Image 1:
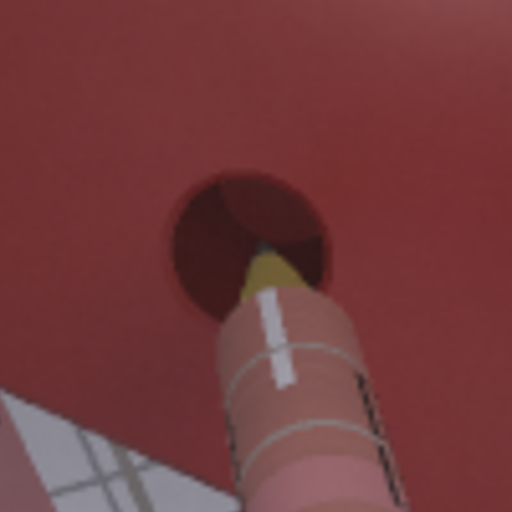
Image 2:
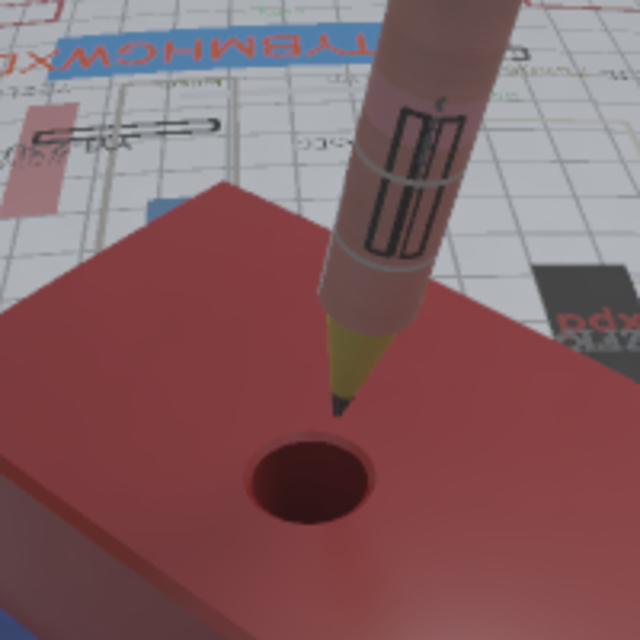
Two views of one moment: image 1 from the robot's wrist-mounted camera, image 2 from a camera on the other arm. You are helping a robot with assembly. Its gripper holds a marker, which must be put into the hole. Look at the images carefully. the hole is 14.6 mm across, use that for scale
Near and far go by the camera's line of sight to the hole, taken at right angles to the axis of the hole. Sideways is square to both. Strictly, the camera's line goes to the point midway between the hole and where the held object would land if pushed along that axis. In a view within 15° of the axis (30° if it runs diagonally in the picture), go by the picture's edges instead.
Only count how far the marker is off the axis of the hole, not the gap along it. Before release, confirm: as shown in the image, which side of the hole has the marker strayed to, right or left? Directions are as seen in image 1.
Right

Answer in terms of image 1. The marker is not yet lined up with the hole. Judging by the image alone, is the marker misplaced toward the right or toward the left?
Toward the right

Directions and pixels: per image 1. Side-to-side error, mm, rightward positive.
1 mm

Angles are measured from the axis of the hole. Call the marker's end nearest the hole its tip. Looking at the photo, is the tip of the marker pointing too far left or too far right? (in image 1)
It's pointing too far left.

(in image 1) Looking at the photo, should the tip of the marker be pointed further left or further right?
It should be pointed further right.

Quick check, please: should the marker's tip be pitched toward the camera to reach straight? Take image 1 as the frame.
No

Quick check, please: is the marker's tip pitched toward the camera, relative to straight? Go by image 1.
Yes

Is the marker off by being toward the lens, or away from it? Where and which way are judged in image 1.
Toward the lens, 4 mm.

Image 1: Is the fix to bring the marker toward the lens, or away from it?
Away from the lens, 4 mm.
